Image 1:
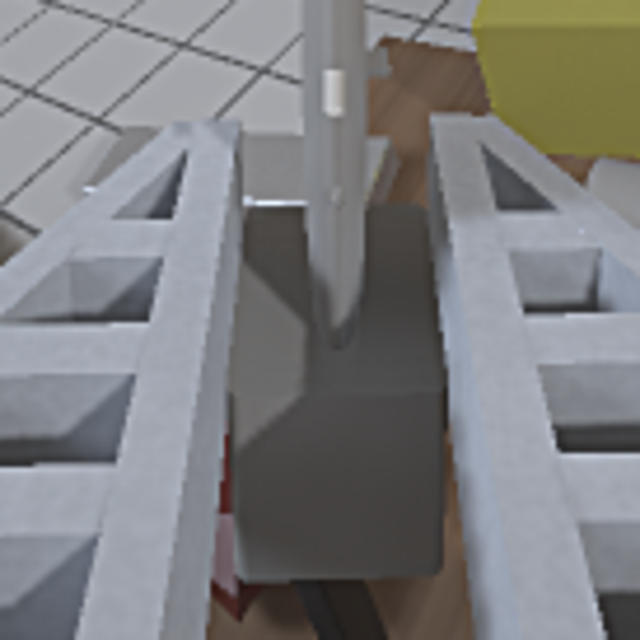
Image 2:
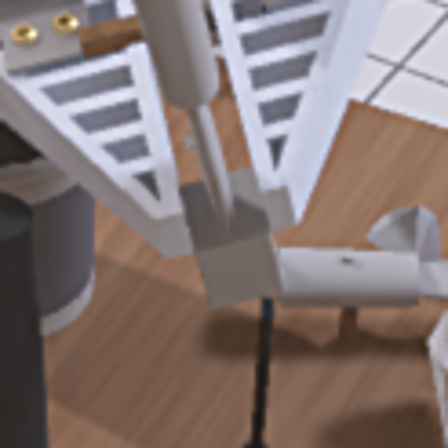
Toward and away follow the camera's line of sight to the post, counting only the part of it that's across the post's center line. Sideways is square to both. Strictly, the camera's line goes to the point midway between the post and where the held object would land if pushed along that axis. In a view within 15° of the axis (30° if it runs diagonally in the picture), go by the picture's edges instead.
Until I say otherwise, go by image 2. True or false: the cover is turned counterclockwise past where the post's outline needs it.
True

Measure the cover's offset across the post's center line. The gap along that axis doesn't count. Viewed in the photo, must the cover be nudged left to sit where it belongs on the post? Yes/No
No

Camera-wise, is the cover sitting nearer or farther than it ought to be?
farther

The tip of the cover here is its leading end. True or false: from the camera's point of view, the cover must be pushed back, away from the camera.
False

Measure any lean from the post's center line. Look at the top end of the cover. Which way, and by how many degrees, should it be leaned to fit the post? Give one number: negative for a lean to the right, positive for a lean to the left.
-13°

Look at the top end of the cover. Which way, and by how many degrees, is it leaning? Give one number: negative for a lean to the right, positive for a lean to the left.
+13°

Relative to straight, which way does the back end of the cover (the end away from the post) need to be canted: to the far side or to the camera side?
Far side

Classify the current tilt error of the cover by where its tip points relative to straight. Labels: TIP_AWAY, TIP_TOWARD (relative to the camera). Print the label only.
TIP_AWAY
